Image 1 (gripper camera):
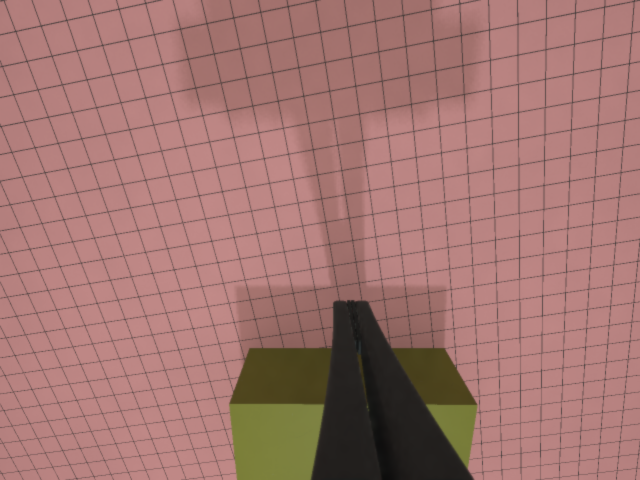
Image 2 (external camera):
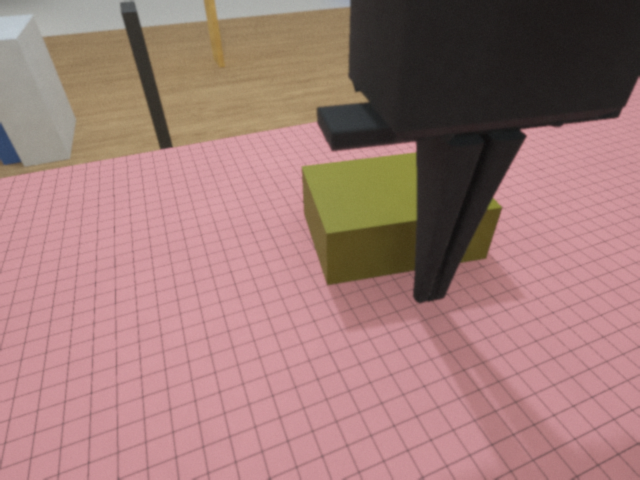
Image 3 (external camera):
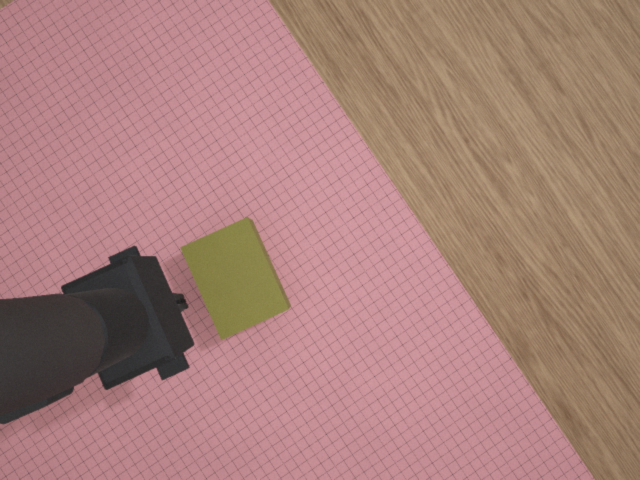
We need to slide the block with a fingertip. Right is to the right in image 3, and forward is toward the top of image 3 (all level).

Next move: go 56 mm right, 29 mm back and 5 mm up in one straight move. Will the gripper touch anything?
Yes
